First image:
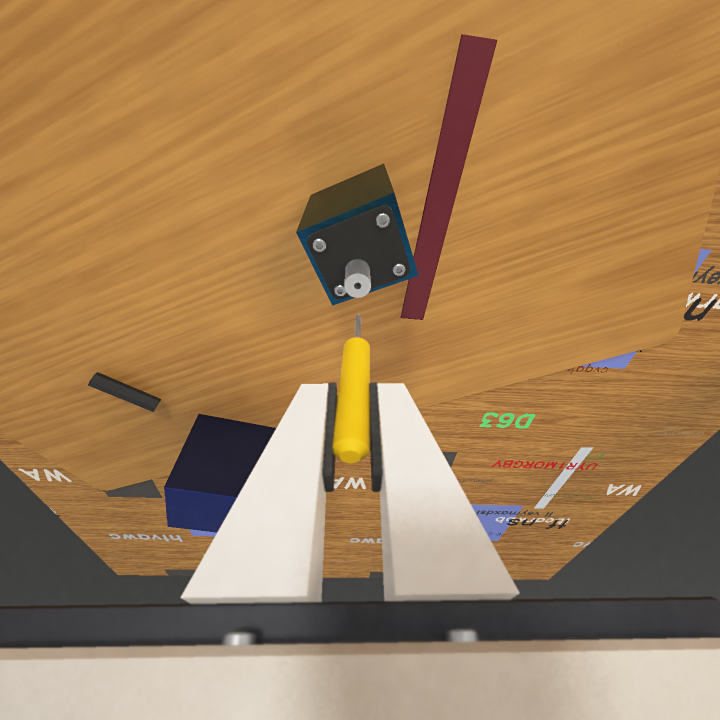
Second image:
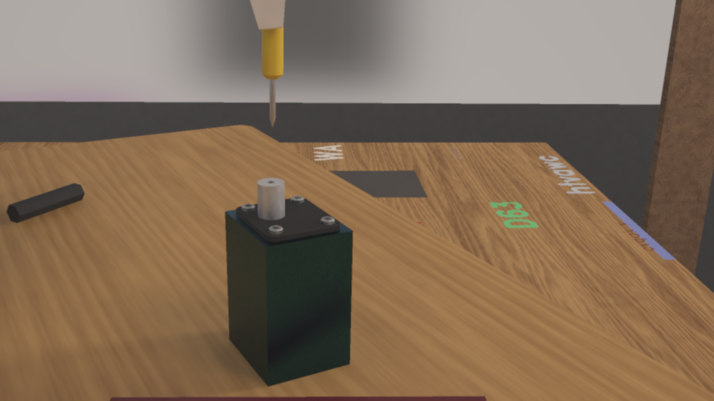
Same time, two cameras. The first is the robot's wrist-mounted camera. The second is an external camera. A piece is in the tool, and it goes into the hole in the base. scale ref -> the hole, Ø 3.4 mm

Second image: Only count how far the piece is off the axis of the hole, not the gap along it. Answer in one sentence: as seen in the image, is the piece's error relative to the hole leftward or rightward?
Its error is rightward.

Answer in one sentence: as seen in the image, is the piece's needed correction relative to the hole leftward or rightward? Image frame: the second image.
Its needed correction is leftward.

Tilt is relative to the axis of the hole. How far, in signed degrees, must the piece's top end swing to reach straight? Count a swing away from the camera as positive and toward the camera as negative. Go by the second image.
-2°

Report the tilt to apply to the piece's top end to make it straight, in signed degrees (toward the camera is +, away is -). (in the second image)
+2°
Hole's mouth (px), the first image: (357, 285)
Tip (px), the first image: (358, 313)
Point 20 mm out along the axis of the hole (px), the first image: (358, 308)
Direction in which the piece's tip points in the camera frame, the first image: [0.03, -0.62, 0.79]
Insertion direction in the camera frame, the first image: [-0.01, -0.63, 0.78]
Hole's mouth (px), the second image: (270, 182)
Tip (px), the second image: (272, 127)
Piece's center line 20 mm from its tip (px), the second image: (272, 81)
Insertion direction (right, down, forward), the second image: [-0.02, 0.94, 0.34]
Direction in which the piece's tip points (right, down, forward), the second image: [-0.03, 0.95, 0.30]
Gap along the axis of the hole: 26 mm
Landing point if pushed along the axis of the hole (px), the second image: (273, 182)
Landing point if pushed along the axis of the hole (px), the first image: (358, 284)

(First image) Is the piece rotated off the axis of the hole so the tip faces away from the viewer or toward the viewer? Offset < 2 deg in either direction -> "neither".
neither

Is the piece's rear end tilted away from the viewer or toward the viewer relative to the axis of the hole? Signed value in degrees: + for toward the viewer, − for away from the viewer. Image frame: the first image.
1

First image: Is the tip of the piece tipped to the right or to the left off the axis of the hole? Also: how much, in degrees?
2 deg right
